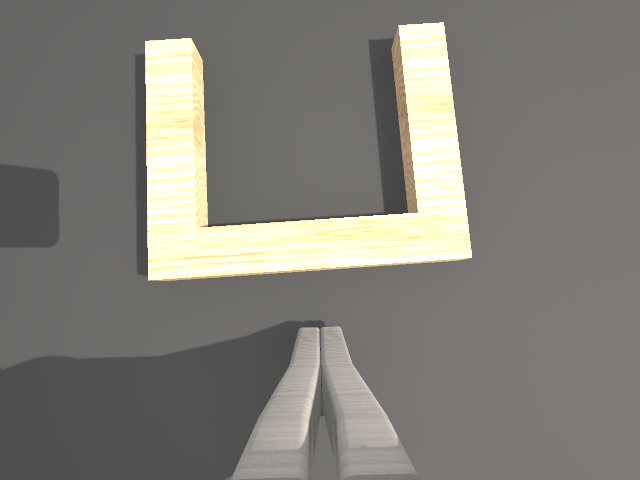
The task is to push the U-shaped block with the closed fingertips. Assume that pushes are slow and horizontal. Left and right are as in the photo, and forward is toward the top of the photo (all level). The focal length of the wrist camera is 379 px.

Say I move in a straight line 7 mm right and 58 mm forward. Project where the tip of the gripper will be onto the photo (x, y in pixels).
[341, 186]

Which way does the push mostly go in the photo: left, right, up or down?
up

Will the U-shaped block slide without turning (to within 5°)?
No
